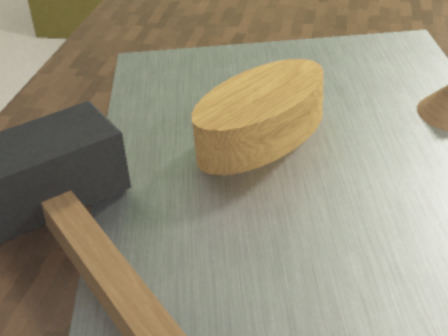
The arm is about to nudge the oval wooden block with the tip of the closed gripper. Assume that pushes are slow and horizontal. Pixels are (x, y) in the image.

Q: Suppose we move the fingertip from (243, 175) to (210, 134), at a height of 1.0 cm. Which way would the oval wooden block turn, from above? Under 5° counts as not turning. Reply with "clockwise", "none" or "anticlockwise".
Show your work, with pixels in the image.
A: In the image, it goes mostly up.
The center of mass is at (261, 113). Projected to the push's height, it's at (261, 123).
The push's line passes left of the center of mass.
Pushing up, left of the center of mass, turns it clockwise.
Answer: clockwise
